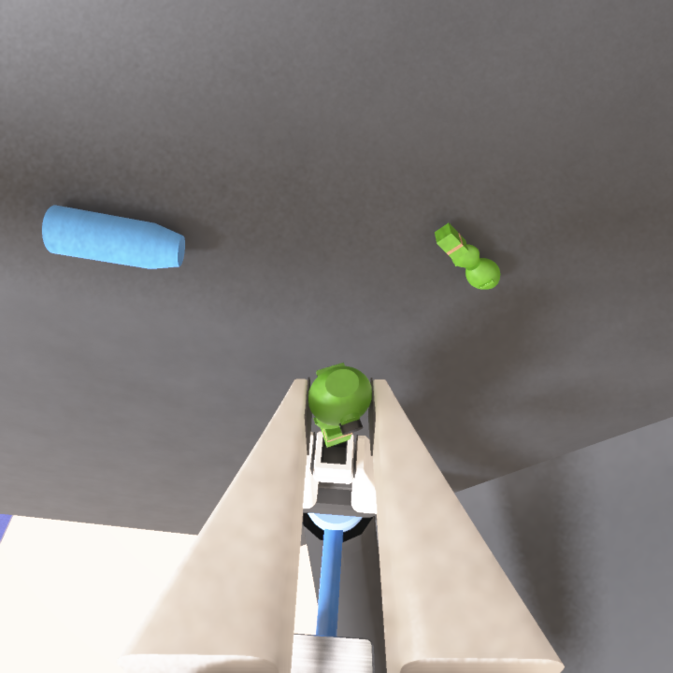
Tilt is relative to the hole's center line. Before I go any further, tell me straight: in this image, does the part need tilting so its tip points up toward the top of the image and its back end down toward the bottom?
No

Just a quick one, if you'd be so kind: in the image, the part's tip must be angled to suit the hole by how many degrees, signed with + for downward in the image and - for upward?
+3°

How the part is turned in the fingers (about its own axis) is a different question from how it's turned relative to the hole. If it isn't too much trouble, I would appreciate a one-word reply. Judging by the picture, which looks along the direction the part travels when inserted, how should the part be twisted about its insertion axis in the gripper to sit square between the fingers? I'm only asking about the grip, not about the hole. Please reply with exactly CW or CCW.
CW

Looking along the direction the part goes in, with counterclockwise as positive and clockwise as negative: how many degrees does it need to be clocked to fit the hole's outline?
-23°

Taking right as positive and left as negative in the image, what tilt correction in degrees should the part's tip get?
3°

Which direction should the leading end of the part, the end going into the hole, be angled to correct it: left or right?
right

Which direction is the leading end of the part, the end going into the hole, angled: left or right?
left
